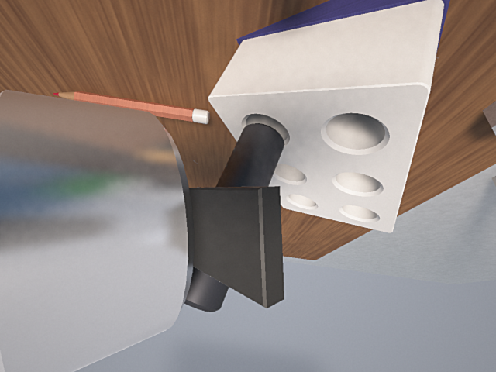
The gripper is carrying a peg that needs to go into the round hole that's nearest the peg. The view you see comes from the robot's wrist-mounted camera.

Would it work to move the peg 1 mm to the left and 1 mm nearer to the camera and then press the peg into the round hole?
Yes. It's already straight, so go ahead.
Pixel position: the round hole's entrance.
(265, 132)
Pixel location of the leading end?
(264, 136)
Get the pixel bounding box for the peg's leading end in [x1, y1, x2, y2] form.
[247, 123, 282, 147]
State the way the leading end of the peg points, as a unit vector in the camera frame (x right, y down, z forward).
[0.37, -0.87, 0.33]
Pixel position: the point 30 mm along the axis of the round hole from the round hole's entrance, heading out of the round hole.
(245, 175)
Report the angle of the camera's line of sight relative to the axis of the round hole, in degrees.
56.7
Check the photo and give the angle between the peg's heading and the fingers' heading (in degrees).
57.6
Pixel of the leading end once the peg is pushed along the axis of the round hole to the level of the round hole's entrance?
(265, 133)
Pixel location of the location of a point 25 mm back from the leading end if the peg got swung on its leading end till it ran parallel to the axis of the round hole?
(248, 171)
